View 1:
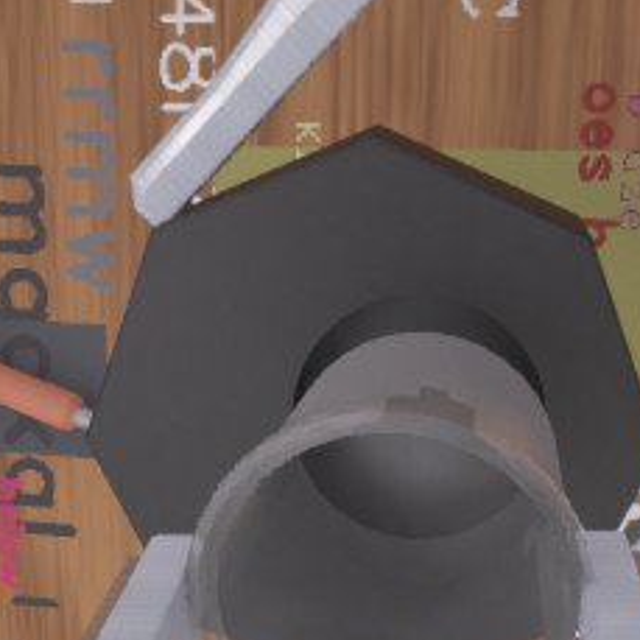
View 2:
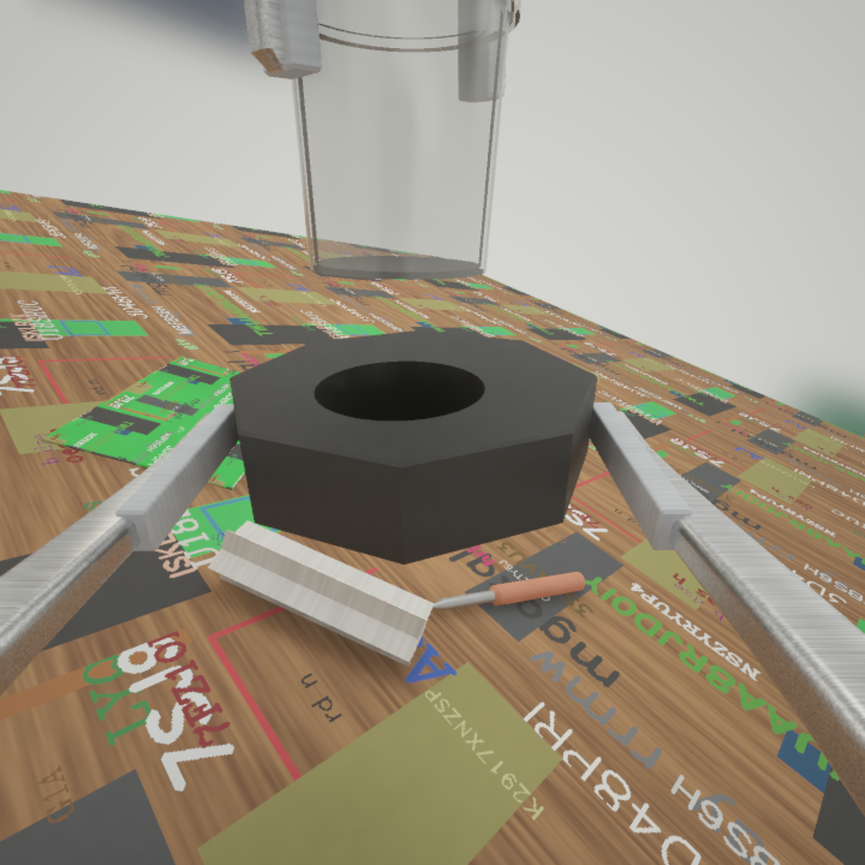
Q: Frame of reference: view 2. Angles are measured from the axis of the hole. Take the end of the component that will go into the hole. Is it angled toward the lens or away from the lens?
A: Toward the lens
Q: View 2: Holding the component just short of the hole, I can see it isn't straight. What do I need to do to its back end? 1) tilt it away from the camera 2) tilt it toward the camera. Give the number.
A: 2
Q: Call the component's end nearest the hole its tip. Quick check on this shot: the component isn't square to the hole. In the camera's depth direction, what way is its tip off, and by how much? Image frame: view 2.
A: Toward the camera, 2°
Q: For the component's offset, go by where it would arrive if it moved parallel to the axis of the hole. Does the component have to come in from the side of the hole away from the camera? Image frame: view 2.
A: No
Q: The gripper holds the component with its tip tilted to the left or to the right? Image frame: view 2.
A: The tip is tilted to the left.
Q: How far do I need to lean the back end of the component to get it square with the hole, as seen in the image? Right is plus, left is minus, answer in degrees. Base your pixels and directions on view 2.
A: -2°
